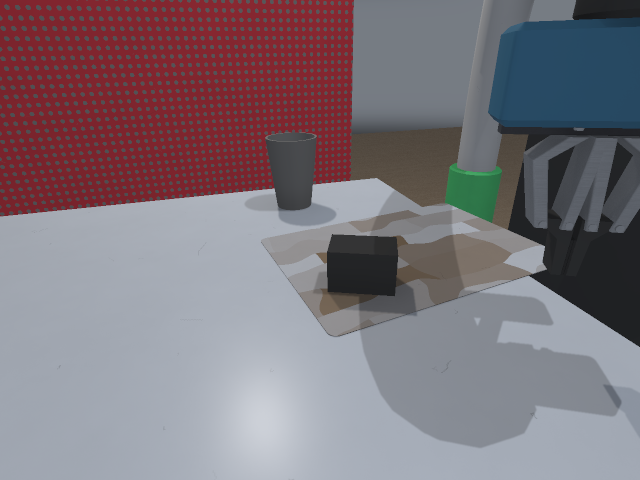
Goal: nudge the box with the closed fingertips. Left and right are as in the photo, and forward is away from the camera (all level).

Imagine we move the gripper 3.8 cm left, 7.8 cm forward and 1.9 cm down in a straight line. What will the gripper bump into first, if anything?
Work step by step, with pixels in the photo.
Path of the gripper's tip: [558, 268] to [461, 244]
Height above the table: 6.6 cm to 4.7 cm
Nothing is in the way.
Answer: Nothing
